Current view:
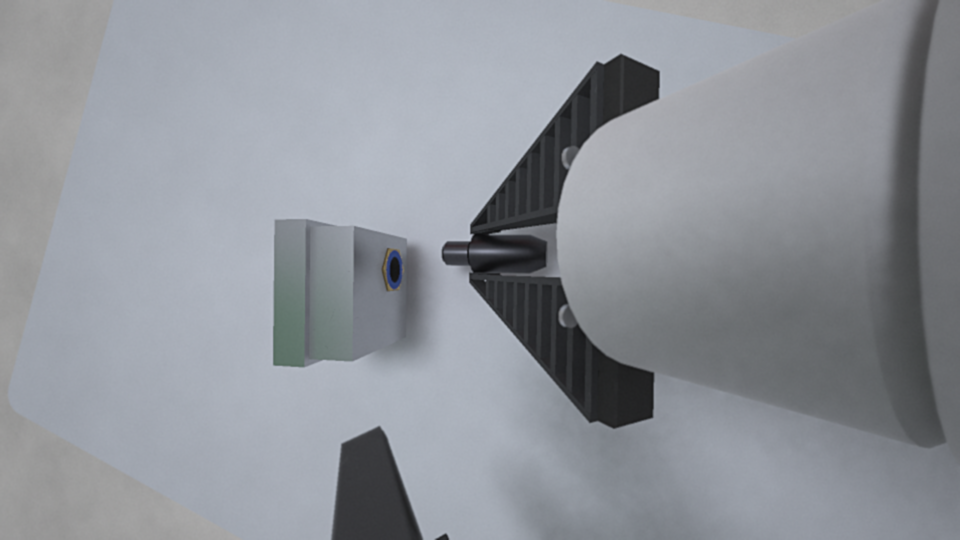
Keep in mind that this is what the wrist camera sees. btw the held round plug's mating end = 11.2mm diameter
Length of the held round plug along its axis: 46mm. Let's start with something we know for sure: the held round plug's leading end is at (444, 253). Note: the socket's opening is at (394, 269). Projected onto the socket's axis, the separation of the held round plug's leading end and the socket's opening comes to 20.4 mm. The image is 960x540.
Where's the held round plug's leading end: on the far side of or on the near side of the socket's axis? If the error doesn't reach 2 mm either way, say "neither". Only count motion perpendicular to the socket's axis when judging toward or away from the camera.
far side

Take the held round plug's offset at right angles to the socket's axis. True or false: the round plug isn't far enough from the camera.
False

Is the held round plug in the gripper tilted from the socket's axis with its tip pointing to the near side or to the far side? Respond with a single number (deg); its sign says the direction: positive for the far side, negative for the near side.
3

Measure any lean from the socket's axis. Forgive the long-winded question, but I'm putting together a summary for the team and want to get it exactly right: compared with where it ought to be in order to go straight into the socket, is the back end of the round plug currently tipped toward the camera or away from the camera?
Toward

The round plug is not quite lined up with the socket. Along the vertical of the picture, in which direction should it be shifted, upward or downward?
Downward

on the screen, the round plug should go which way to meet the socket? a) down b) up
a

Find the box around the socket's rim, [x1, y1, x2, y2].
[389, 256, 400, 282]

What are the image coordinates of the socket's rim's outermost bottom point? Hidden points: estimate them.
(394, 282)

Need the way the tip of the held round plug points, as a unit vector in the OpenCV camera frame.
[-0.97, -0.02, 0.23]

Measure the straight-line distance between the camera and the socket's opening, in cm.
16.4 cm

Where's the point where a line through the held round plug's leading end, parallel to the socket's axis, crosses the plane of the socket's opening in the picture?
(401, 253)

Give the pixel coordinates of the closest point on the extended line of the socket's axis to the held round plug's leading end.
(439, 270)
